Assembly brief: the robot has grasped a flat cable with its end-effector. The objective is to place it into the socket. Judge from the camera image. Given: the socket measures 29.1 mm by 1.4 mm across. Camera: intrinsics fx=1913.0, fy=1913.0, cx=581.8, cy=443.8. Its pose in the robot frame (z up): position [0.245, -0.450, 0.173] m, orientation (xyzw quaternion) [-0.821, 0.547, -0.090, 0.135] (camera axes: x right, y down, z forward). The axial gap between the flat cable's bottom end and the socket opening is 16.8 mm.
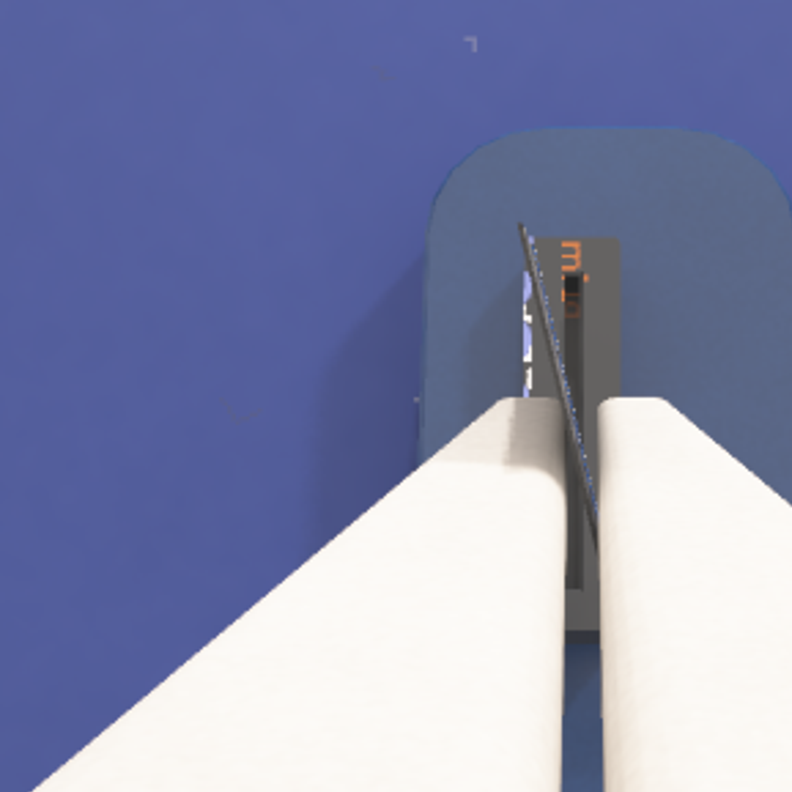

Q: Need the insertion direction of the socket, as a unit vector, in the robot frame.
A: [0.00, 0.00, -1.00]
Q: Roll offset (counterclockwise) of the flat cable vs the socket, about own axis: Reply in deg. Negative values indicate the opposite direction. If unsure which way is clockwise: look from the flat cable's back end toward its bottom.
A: 14
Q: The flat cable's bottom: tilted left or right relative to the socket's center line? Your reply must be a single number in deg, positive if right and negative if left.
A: 0
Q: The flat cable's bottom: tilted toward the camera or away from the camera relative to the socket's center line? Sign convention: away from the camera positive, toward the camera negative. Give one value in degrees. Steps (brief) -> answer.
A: Bottom at [574, 426]
30 mm back along its center line: [575, 450]
If it were straight, that would be at [572, 269]
The difference has a component of 167.7 px toward the camera
At about 14.86 px/mm, that's 167.7 / 14.86 = 11.3 mm
Its back end leans asin(11.3 / 30) = 22° that way, so its bottom points away from the camera
=> 22
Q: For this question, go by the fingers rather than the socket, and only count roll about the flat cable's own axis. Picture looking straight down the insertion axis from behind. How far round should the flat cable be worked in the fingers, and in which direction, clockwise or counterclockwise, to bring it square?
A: 13° clockwise
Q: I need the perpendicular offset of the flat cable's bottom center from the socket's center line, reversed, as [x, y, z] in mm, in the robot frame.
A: [5.3, 2.5, 0.0]
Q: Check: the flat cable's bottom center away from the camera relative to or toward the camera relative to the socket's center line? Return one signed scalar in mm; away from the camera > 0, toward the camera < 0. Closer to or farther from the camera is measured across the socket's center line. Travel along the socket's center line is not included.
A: -5.8
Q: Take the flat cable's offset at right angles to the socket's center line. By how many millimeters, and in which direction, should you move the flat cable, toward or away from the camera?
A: 5.8 mm away from the camera
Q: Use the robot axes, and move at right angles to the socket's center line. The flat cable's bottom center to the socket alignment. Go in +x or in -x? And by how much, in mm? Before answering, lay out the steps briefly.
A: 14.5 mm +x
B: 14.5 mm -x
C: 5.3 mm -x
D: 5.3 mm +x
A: Move right ≈ -0.2 mm, along [0.40, -0.92, 0.00]
Move away from the camera ≈ 5.8 mm, along [0.92, 0.40, 0.00]
x: -0.2 × 0.4 + 5.8 × 0.92 = 5.3 mm
=> D
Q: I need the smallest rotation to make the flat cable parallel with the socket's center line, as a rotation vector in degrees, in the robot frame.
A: [-9, 20, 0]
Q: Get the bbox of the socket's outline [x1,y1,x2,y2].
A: [563, 273, 580, 588]
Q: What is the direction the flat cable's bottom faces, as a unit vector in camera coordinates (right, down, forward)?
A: [-0.01, -0.06, 1.00]
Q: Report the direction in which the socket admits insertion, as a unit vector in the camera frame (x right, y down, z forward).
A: [0.00, 0.32, 0.95]
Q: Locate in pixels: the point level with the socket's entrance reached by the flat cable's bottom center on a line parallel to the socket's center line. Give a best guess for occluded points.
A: [574, 490]
